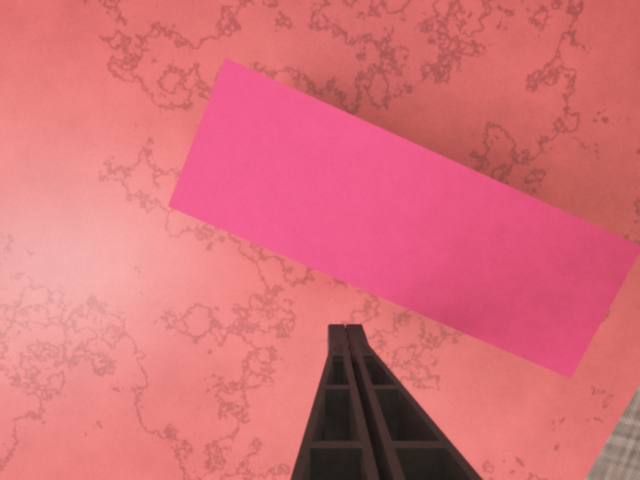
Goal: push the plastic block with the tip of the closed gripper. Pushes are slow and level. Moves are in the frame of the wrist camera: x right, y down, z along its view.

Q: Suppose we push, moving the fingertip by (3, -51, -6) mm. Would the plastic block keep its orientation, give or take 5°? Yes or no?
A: No
